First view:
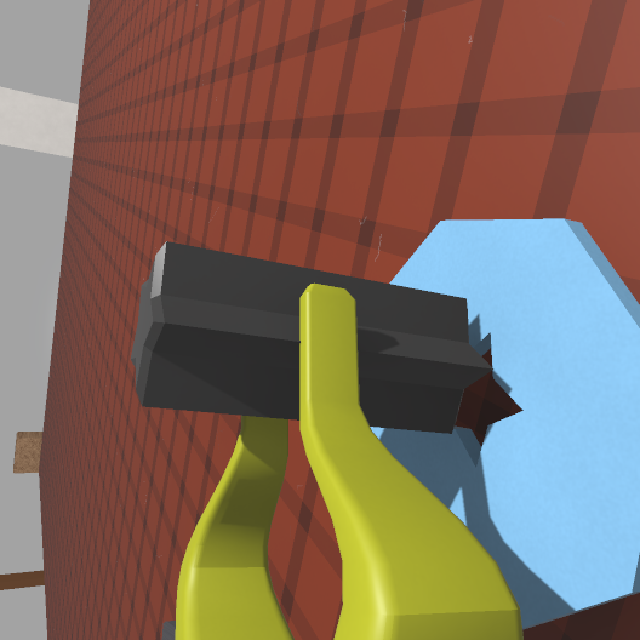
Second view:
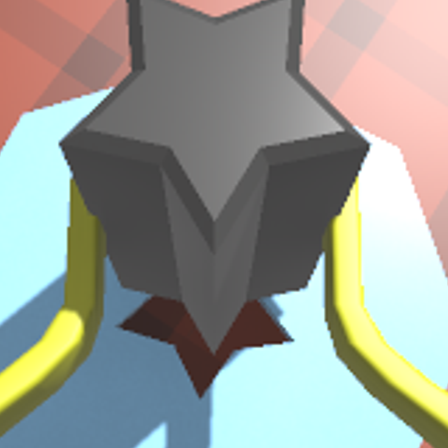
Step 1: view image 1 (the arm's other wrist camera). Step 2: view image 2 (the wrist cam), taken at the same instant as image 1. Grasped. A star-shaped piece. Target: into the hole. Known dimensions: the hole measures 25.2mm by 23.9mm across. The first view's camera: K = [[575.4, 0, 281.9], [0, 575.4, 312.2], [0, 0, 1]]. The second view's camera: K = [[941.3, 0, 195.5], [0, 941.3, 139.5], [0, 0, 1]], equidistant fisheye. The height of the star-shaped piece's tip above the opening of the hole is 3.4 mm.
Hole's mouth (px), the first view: (467, 395)
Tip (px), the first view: (450, 364)
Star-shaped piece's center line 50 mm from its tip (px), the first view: (192, 328)
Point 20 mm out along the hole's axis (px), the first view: (380, 393)
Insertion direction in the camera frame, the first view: [0.90, 0.08, 0.43]
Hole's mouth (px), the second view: (208, 305)
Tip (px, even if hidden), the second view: (214, 262)
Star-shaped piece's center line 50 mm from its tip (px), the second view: (215, 127)
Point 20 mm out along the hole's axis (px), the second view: (216, 289)
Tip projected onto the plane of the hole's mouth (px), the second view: (212, 265)
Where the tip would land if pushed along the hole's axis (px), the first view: (464, 365)
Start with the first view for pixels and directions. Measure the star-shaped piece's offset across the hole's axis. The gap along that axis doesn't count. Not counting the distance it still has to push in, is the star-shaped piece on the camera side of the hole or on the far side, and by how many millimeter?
On the far side, 0.8 mm.
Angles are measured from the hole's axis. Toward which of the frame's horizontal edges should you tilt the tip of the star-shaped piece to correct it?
Toward the top edge
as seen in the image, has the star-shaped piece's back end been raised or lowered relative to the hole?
it's been raised.
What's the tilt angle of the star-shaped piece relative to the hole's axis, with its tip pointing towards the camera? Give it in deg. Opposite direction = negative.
4
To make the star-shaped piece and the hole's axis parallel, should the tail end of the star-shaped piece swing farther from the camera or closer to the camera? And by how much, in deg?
Closer, 4 deg
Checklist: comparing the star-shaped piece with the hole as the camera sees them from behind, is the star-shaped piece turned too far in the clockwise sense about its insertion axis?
No
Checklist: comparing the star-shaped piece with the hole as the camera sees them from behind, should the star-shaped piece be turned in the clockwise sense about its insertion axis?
Yes
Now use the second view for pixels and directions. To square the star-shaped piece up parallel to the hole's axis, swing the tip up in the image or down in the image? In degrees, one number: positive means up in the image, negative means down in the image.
5
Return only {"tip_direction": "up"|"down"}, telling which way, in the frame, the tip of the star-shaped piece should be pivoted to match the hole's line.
{"tip_direction": "up"}
